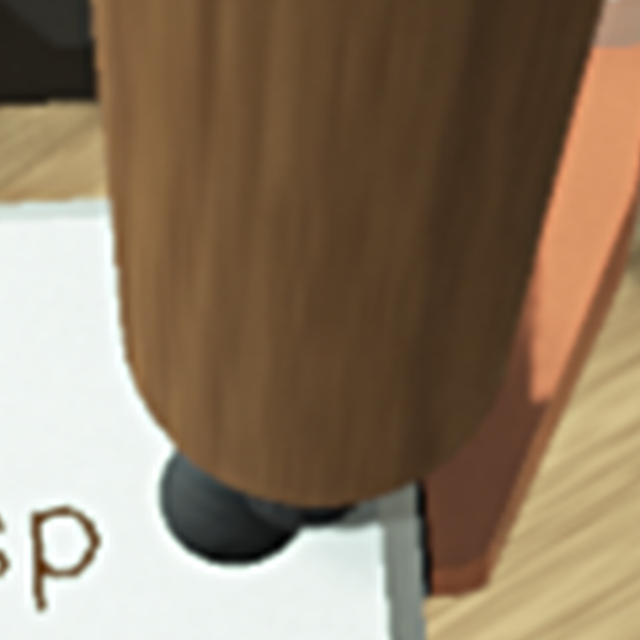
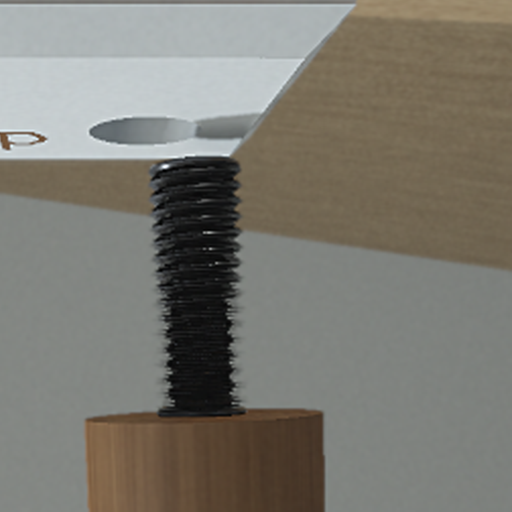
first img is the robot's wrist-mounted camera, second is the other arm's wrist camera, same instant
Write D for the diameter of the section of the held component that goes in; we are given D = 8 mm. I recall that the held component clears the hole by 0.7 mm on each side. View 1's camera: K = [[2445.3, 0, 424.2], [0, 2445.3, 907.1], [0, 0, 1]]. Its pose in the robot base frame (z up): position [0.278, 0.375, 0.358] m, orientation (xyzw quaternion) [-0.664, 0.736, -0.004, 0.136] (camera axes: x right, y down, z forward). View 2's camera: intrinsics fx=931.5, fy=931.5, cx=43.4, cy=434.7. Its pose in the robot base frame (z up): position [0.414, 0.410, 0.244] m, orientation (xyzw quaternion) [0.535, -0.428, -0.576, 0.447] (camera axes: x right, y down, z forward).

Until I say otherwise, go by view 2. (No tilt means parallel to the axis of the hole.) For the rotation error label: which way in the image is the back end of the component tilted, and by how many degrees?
Right, 2.8°
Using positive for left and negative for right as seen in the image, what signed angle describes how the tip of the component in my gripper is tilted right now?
2.8°
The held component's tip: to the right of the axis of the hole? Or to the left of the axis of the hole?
right
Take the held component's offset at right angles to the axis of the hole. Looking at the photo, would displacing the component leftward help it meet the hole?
Yes
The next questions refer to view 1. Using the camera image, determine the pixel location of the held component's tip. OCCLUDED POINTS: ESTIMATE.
[302, 471]
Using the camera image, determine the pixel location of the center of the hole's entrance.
[235, 494]
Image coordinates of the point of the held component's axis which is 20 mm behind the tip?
[315, 329]
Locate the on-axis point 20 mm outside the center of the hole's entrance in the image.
[218, 357]
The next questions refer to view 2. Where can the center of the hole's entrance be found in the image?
[145, 131]
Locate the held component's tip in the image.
[194, 165]
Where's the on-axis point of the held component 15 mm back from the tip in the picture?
[199, 343]
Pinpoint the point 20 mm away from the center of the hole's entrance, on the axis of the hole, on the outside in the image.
[141, 369]
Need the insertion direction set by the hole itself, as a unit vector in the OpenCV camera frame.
[0.01, -1.00, -0.07]
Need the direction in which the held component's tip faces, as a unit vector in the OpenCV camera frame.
[-0.04, -1.00, -0.07]
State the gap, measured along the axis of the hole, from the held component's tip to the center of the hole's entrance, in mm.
2.8
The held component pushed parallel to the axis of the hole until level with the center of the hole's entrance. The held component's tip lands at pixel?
[194, 131]
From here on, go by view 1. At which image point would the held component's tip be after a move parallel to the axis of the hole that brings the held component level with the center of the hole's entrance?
[303, 488]
